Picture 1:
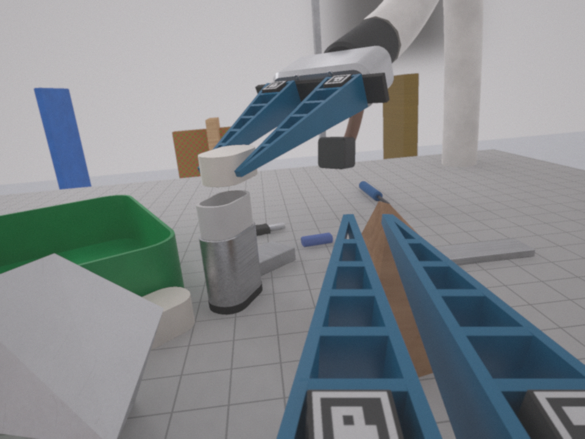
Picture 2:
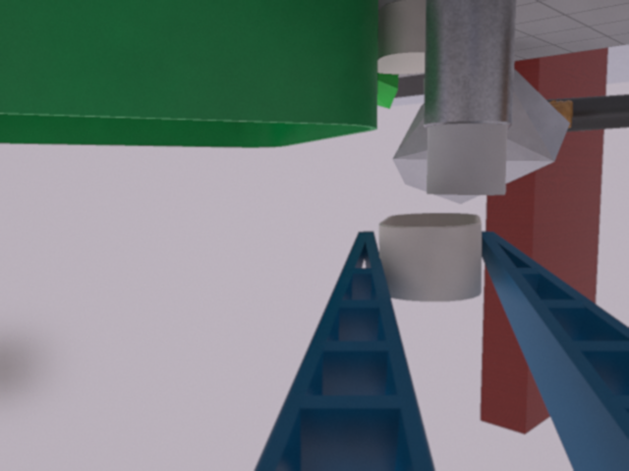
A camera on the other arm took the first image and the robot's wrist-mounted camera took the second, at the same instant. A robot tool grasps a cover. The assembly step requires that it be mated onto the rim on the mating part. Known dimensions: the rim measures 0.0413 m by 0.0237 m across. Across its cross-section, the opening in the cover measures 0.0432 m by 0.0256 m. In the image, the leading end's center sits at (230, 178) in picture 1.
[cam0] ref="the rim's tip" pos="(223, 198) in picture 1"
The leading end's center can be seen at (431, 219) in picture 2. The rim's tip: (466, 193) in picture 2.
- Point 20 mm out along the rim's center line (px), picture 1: (219, 167)
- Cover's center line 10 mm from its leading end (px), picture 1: (229, 164)
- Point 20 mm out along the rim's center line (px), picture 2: (464, 254)
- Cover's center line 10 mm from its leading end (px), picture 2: (431, 253)
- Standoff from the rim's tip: 6.9 mm
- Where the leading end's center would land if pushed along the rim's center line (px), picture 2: (431, 195)
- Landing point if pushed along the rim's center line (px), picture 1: (232, 188)
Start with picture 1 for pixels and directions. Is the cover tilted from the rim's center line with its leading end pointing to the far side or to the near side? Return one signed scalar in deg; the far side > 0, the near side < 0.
+2
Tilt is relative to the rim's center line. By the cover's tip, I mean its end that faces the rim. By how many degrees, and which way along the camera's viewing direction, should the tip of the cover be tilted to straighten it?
2° toward the camera
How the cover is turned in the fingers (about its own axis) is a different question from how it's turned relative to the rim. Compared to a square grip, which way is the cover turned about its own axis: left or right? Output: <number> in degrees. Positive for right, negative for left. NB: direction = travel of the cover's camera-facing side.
+14
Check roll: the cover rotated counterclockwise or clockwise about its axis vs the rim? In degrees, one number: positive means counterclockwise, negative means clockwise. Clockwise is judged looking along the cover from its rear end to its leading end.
-2
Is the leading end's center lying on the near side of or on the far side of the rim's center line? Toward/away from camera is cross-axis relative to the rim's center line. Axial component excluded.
Far side
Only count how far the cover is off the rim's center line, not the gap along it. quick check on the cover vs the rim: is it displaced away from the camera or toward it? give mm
away from the camera, 26.0 mm
